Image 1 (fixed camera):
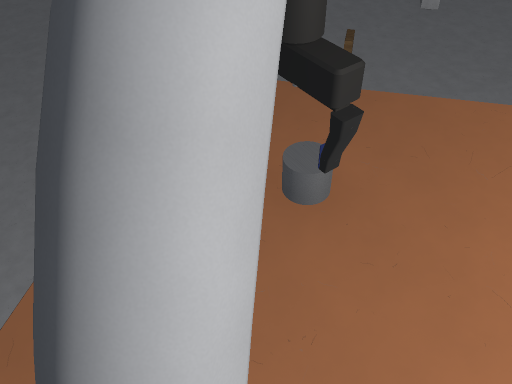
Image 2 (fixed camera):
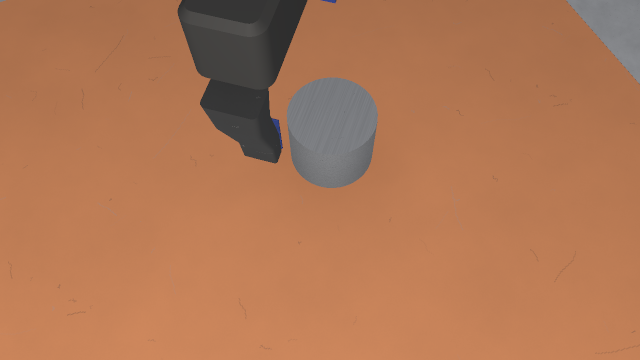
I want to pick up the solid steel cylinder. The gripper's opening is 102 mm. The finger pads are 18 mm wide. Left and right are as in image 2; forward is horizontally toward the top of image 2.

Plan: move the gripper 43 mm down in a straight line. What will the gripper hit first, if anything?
Nothing
